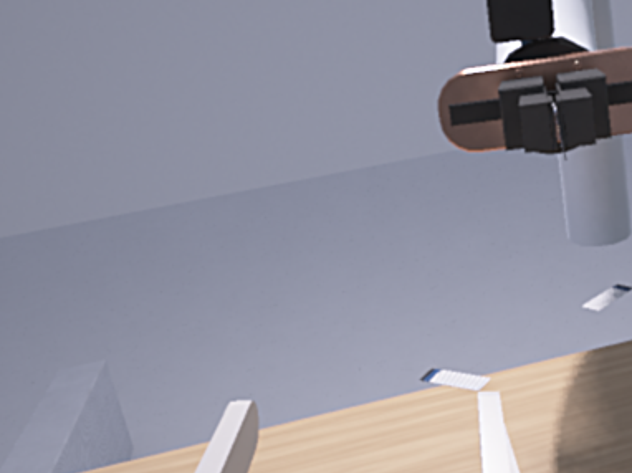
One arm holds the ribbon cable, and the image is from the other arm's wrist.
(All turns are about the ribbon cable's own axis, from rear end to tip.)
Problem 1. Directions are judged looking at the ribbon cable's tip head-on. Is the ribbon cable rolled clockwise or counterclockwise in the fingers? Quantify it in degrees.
5.4 deg counterclockwise

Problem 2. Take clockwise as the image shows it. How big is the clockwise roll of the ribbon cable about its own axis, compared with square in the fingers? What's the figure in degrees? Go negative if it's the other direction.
-5.4
